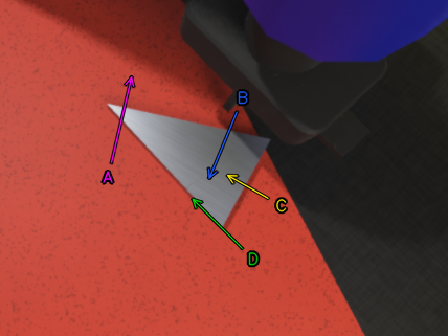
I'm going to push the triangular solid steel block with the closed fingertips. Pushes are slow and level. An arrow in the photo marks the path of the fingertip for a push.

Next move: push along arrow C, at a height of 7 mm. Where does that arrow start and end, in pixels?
From (268, 198) to (227, 175)

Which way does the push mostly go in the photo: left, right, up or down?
left

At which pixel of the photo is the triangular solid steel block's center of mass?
(197, 157)

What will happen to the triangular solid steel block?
It slides along with almost no turn.
